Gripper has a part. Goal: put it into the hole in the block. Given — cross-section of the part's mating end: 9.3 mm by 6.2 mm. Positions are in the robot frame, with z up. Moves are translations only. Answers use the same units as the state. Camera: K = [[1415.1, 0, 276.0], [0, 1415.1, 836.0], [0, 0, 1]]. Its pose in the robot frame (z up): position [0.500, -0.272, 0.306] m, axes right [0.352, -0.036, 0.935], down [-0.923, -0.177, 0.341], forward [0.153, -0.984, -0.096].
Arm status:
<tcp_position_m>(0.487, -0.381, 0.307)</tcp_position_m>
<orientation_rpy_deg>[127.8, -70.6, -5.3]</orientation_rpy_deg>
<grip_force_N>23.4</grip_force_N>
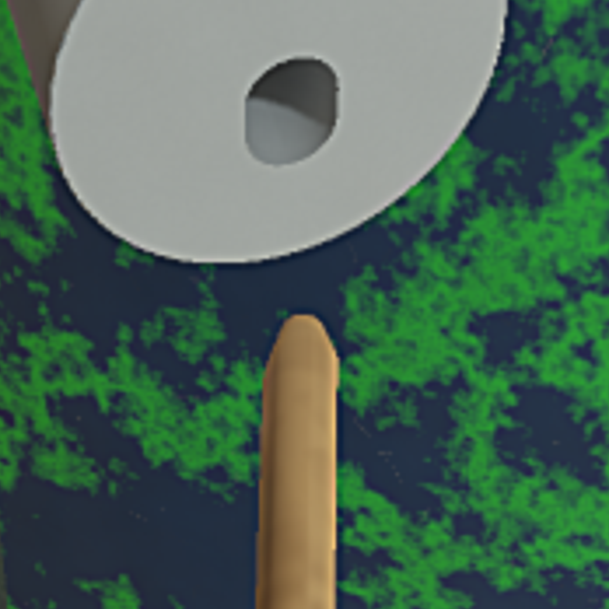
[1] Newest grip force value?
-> 23.4 N
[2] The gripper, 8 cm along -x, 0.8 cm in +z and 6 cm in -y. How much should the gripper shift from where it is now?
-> (-0.080, -0.060, 0.008)
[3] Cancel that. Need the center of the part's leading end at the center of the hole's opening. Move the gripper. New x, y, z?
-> (0.511, -0.384, 0.297)
